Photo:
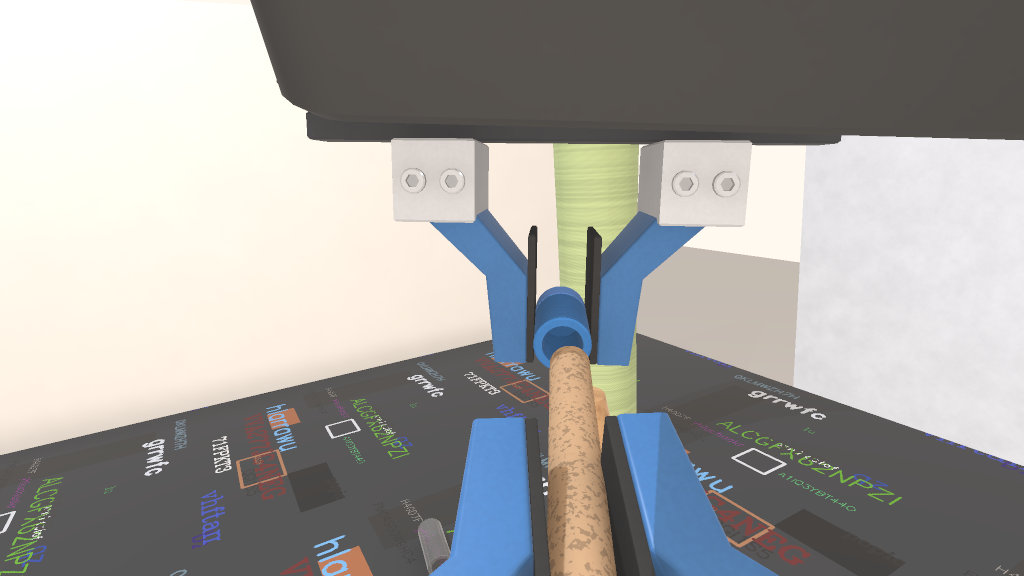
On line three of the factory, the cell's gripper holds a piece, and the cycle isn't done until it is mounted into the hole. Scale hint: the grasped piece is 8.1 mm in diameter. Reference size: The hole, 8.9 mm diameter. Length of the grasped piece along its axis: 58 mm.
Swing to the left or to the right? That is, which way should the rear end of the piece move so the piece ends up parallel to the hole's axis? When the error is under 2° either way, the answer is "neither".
neither
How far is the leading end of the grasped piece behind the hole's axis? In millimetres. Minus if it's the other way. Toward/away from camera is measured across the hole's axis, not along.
1.4
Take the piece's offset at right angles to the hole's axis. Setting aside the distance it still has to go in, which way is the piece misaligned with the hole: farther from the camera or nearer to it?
Farther
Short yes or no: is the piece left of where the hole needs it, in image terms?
No
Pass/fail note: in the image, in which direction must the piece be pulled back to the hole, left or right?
Left
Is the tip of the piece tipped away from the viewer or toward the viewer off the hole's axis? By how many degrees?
Toward, 3°
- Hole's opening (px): (562, 345)
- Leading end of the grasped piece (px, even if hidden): (569, 362)
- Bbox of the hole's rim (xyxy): [541, 326, 583, 364]
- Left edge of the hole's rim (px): (541, 346)
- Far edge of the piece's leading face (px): (570, 378)
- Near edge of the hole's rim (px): (561, 326)
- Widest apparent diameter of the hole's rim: 42 px
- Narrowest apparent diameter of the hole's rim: 38 px
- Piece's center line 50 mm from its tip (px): (580, 554)
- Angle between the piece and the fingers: 15°
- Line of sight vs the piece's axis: 27°
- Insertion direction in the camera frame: [0.06, -0.29, 0.96]
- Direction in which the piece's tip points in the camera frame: [0.07, -0.34, 0.94]
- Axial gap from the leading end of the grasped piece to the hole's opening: 5.8 mm
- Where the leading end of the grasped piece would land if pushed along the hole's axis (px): (568, 351)
